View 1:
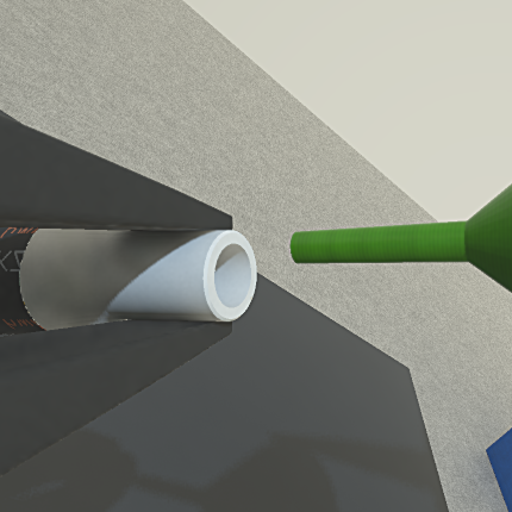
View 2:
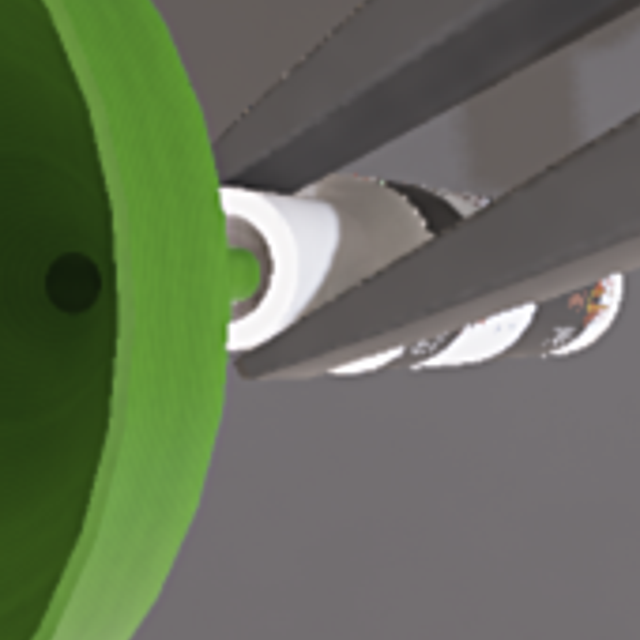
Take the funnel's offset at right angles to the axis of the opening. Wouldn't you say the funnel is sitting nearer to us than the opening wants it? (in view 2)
Yes
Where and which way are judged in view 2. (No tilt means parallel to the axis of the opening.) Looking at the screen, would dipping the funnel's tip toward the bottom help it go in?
Yes
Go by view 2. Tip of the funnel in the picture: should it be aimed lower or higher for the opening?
lower
